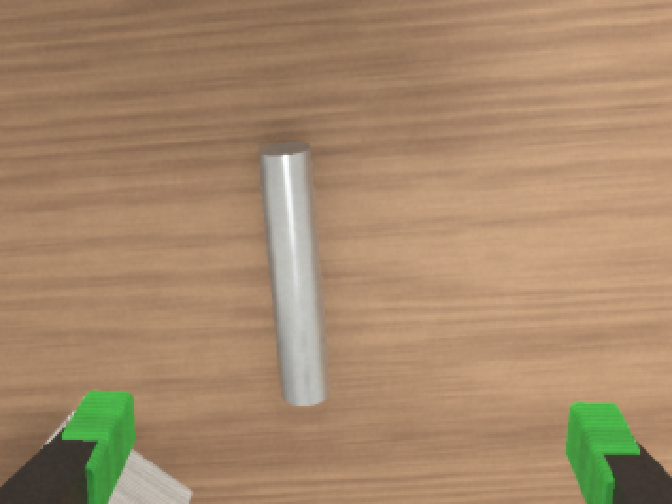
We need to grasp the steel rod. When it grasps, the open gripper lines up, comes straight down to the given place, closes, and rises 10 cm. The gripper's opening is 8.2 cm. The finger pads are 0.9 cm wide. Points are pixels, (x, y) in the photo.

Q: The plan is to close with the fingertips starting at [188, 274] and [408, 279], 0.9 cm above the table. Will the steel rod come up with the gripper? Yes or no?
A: Yes
